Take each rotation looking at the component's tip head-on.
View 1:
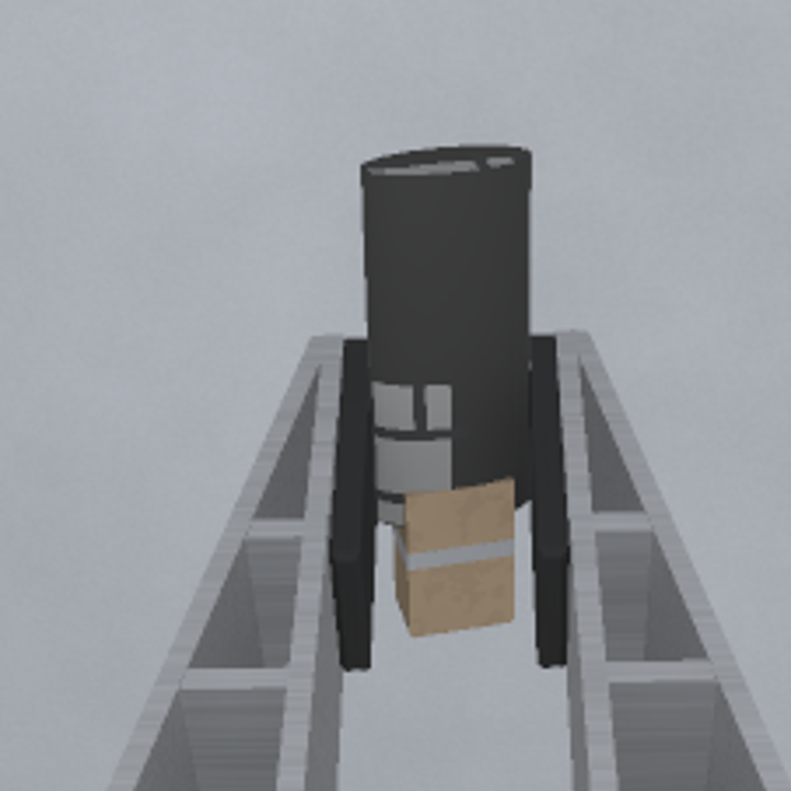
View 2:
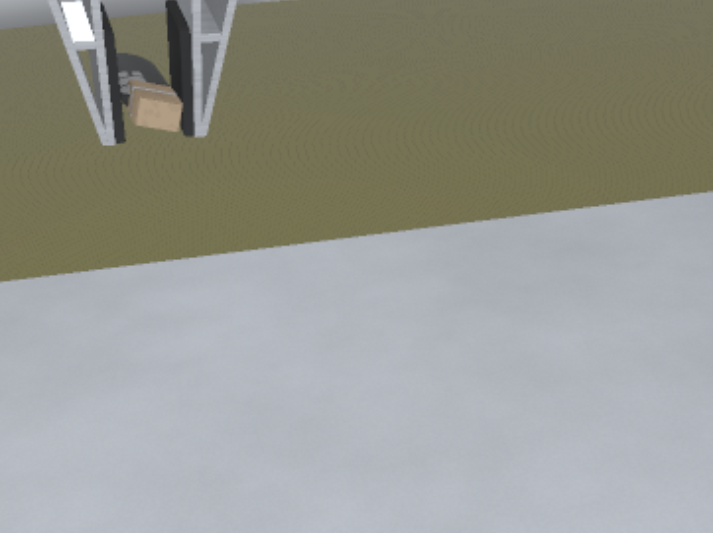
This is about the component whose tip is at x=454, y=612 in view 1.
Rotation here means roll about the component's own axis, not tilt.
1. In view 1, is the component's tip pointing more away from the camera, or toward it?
away

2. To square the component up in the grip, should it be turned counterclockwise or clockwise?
counterclockwise

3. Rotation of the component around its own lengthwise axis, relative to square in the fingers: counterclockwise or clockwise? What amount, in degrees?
clockwise, 14°
